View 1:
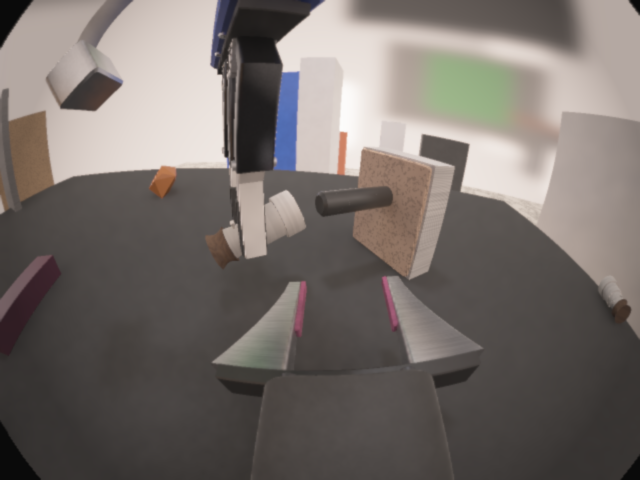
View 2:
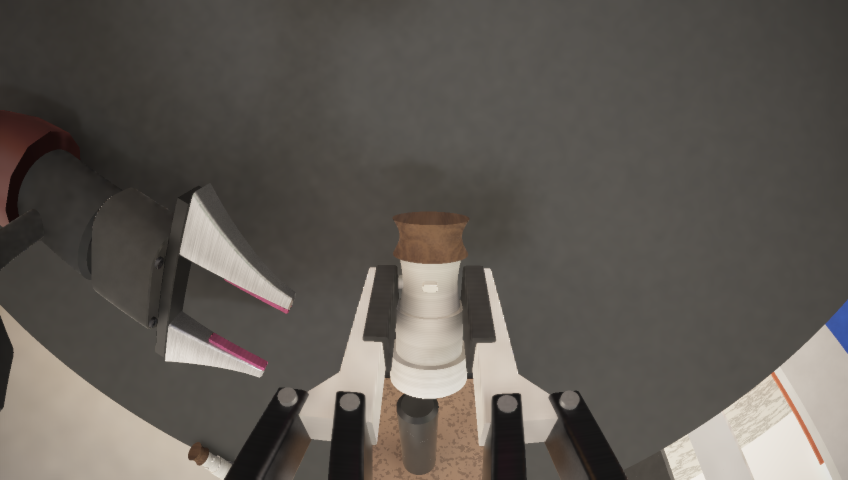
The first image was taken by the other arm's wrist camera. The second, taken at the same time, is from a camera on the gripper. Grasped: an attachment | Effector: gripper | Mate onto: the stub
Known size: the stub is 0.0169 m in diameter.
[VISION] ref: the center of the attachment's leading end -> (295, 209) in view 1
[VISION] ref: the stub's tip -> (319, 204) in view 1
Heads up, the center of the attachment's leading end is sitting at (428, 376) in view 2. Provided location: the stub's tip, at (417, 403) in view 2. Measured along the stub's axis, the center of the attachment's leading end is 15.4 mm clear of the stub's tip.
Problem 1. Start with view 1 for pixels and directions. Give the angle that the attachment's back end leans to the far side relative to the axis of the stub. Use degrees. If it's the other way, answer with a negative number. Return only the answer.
8.0
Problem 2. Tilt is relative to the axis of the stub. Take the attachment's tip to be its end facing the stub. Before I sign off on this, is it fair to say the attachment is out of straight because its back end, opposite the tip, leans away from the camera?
Yes
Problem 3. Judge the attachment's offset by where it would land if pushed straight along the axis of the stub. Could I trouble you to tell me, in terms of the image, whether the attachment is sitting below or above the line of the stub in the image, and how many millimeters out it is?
Below, 0.9 mm
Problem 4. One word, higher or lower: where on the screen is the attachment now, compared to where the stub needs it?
lower
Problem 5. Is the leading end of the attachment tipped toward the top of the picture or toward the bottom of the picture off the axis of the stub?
Up
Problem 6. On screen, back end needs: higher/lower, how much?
Higher, 17.9°
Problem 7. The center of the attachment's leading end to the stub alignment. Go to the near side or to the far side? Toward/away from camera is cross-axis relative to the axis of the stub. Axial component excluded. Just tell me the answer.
Near side
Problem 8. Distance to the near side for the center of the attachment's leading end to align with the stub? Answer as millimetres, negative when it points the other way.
5.0
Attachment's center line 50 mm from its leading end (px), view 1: (226, 245)
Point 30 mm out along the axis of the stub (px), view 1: (275, 211)
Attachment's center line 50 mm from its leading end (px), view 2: (430, 244)
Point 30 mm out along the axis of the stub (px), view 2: (416, 357)
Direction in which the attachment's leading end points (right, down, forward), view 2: [-0.01, 0.98, 0.21]
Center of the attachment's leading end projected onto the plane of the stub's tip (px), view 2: (428, 398)
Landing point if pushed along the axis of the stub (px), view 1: (316, 206)
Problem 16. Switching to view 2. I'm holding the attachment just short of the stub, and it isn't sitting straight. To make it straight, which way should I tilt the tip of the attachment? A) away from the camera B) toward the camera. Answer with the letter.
A
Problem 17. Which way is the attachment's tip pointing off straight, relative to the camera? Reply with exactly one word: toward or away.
toward
